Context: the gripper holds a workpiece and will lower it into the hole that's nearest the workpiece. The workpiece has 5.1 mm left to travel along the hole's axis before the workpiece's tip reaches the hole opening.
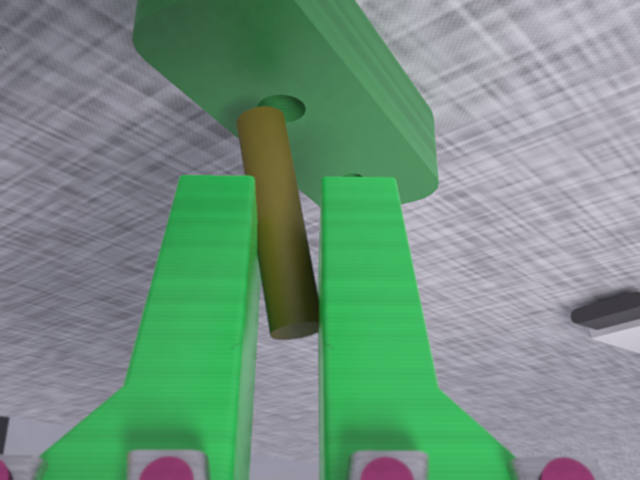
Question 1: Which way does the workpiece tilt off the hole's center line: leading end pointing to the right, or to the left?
Left
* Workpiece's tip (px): (260, 120)

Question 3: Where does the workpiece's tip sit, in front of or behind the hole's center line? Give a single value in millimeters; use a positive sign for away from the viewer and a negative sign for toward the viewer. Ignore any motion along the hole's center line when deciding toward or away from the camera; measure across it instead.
-4.4

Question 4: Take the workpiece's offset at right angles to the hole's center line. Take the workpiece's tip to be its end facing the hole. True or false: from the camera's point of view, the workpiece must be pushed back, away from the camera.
True
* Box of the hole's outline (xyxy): [257, 94, 305, 122]
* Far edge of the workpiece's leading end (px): (260, 133)
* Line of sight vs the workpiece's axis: 57°

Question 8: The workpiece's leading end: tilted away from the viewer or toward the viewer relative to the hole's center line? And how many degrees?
0°
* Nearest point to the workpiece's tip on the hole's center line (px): (280, 138)
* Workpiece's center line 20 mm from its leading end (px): (283, 249)
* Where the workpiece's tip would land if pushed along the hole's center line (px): (261, 90)
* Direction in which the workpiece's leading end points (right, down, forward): [-0.18, -0.90, 0.39]

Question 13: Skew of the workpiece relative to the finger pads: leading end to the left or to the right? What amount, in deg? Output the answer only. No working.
10° left
